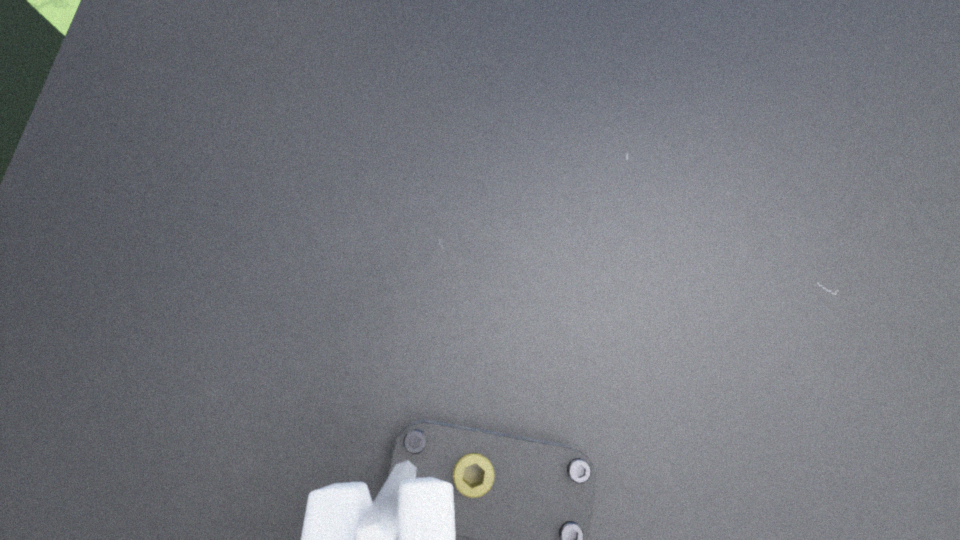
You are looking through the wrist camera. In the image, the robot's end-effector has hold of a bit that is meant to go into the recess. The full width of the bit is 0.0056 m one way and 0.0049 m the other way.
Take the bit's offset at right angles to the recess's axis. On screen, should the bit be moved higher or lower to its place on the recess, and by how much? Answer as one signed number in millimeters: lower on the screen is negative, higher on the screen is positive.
-4 mm
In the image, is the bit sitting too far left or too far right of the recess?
Left
